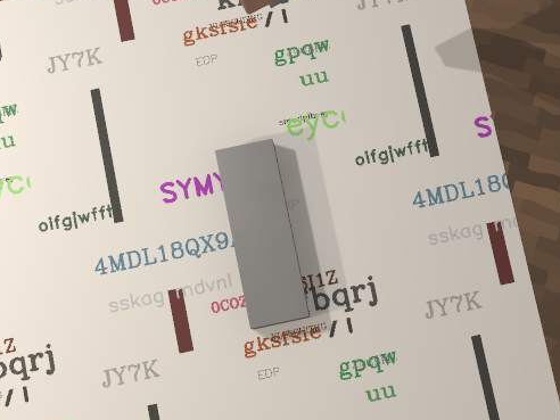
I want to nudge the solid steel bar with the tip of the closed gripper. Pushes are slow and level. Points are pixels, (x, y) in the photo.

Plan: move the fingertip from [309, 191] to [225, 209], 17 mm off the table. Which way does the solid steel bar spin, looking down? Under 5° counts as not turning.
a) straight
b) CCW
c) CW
b
